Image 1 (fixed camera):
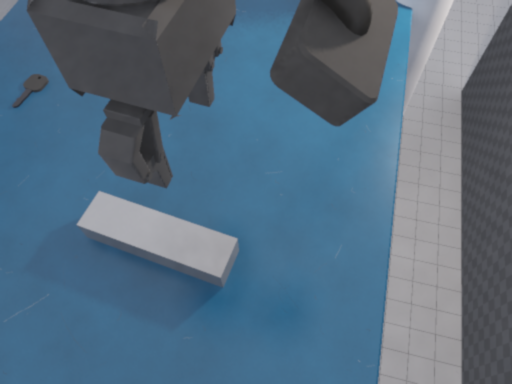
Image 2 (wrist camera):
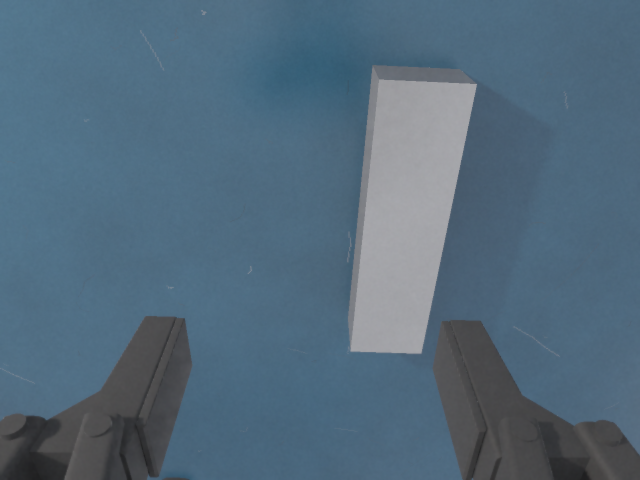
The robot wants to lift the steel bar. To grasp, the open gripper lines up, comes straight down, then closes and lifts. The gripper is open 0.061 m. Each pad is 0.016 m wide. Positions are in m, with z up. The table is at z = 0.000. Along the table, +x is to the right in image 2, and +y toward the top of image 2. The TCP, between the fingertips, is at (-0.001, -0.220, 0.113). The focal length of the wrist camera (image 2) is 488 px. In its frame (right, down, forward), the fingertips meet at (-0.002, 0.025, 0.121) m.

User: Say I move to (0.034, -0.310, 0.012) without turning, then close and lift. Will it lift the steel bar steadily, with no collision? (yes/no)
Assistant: no

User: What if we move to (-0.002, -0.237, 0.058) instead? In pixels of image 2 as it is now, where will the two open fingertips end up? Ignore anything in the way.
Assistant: (227, 271) and (396, 273)
